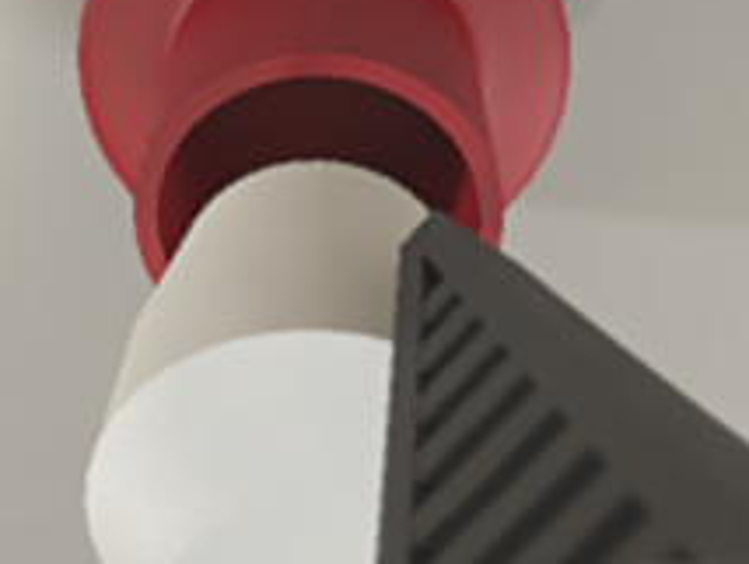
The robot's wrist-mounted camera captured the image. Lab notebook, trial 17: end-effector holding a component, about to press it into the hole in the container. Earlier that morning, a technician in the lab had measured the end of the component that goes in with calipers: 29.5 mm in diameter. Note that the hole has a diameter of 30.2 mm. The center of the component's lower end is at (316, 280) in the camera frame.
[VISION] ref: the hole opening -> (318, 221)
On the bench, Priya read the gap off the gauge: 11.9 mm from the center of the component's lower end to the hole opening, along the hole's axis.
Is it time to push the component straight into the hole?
Yes. It's lined up and straight, so push it straight in.
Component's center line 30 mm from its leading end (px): (313, 471)
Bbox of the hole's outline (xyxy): [156, 75, 480, 354]
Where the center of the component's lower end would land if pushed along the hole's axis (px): (318, 221)
